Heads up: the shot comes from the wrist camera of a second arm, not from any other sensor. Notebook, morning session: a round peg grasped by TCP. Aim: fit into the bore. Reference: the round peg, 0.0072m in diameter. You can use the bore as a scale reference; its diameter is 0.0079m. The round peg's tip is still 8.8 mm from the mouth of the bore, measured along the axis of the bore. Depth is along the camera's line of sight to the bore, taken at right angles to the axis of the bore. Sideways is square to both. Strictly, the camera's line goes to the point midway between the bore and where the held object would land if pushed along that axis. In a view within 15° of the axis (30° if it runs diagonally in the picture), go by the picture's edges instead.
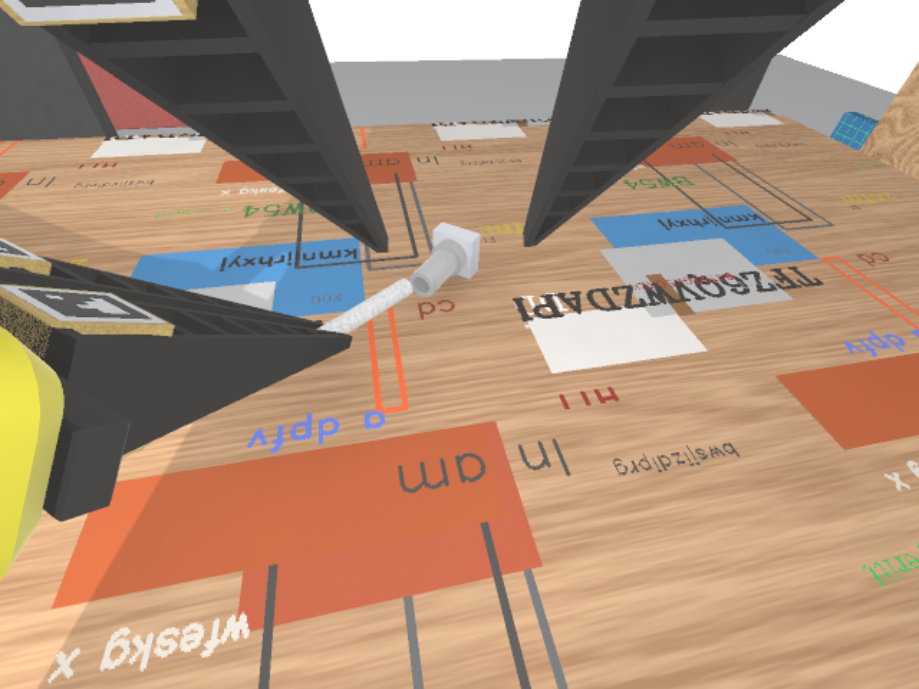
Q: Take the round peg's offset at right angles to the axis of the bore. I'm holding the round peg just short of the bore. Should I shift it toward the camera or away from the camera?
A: I should shift it away from the camera.
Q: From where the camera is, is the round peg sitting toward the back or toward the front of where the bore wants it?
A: front
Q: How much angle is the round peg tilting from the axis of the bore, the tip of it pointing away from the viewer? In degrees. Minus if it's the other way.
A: -9
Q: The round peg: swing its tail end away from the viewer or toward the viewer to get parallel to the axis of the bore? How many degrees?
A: toward, 9 degrees
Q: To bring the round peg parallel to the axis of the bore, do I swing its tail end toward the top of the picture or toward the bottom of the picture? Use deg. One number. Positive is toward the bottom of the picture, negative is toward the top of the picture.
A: 10
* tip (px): (407, 285)
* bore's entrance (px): (421, 285)
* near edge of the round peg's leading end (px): (410, 282)
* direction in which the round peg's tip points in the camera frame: [0.67, -0.52, 0.53]
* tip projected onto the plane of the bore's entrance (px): (419, 274)
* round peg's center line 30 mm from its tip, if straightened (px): (361, 329)
